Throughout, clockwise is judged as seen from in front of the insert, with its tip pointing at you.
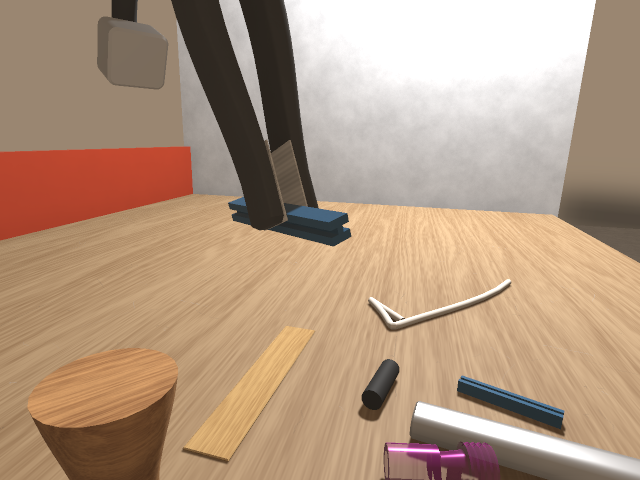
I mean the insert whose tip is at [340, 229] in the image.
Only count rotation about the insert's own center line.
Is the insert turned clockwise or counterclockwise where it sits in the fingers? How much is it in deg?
Counterclockwise, 14°
